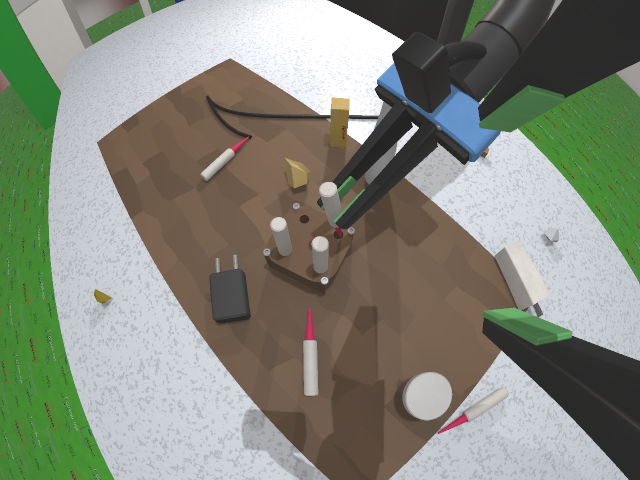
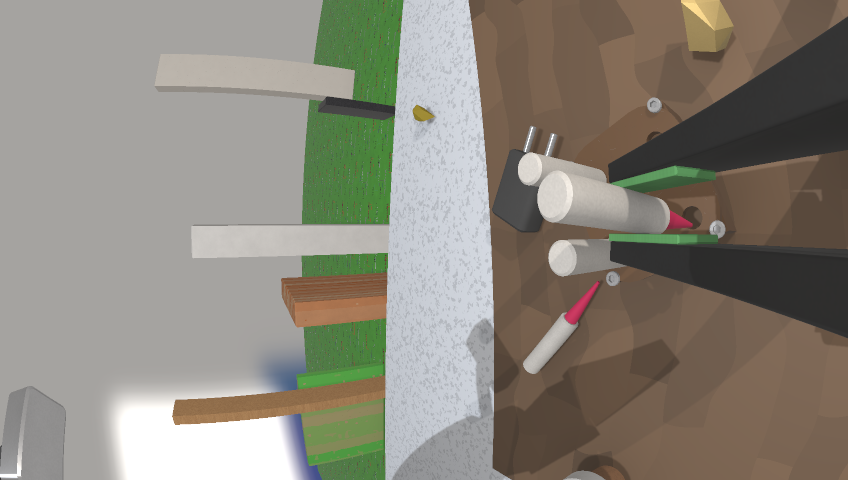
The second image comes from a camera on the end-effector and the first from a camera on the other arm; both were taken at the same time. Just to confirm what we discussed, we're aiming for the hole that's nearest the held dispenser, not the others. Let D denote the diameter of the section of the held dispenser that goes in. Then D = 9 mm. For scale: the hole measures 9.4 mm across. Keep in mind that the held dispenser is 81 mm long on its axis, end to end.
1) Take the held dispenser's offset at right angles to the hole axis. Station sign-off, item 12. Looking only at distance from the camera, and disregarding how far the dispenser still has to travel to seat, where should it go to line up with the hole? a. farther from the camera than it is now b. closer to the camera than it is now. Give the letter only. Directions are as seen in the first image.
a
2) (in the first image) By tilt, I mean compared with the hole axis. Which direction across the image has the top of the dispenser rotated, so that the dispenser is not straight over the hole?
Left
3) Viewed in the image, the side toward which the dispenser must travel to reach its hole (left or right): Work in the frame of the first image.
Left
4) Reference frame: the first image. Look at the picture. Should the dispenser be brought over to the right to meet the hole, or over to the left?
left
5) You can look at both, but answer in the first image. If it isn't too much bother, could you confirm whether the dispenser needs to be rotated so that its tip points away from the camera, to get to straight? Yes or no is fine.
No
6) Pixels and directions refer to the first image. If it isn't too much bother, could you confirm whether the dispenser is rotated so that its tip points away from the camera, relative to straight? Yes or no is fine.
Yes
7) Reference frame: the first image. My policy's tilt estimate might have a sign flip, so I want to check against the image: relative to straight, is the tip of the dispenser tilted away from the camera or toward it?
The tip is tilted away from the camera.
